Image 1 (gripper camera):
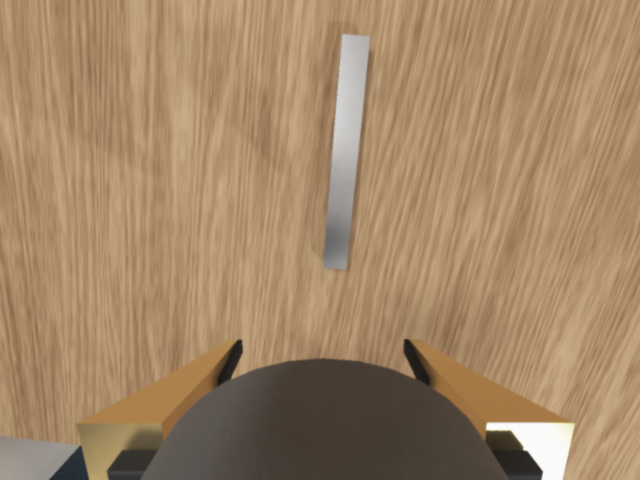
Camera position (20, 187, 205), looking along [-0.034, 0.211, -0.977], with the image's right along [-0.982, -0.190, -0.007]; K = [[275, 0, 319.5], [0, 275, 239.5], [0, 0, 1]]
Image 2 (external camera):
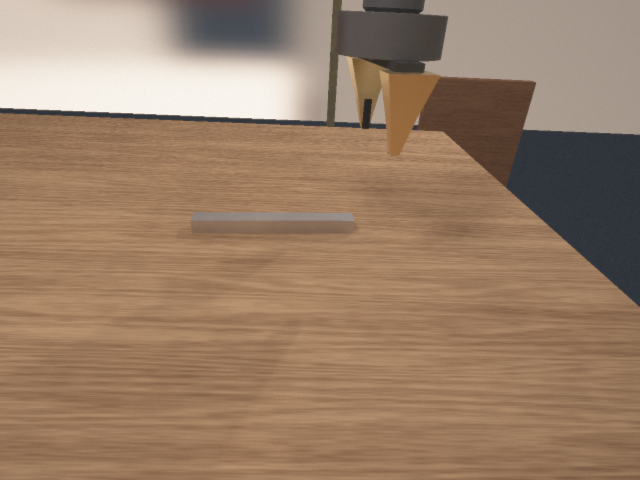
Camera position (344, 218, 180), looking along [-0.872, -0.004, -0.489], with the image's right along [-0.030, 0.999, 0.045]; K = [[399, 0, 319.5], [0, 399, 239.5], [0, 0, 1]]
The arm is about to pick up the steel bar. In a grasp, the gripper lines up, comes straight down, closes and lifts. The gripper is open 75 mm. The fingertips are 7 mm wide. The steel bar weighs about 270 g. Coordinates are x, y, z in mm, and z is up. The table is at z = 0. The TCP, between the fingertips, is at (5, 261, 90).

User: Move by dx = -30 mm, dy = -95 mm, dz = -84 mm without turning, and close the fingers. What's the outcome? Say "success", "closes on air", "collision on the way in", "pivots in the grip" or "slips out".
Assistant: collision on the way in

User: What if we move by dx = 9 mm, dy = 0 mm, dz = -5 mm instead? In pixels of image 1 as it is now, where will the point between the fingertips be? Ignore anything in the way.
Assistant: (305, 336)

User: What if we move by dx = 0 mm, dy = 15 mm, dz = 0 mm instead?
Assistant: (316, 372)
